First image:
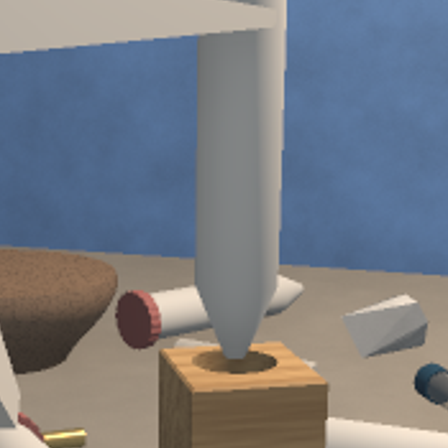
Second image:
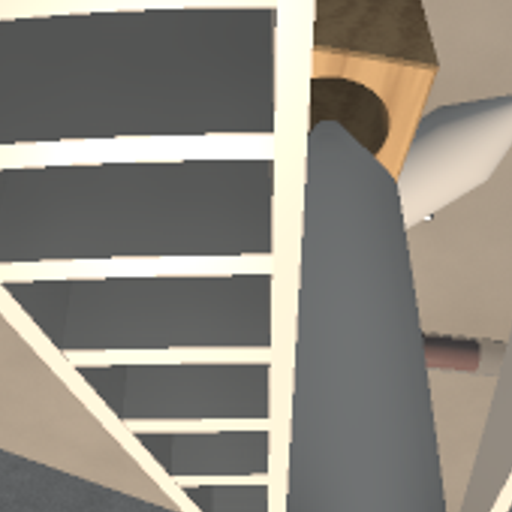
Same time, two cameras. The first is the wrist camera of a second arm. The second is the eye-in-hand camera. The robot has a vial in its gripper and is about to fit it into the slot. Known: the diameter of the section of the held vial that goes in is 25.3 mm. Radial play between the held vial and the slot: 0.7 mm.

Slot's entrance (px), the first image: (234, 361)
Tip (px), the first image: (234, 356)
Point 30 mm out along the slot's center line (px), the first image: (236, 266)
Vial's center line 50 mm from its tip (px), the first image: (238, 196)
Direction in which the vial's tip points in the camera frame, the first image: [-0.03, 0.97, 0.26]
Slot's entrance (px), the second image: (327, 127)
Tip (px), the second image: (327, 131)
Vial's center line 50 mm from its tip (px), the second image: (344, 303)
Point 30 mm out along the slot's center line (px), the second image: (336, 221)
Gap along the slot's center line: 1.5 mm
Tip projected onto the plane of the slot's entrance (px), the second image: (327, 127)
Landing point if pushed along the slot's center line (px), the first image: (234, 361)

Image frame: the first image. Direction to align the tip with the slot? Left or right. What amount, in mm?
0.0 mm
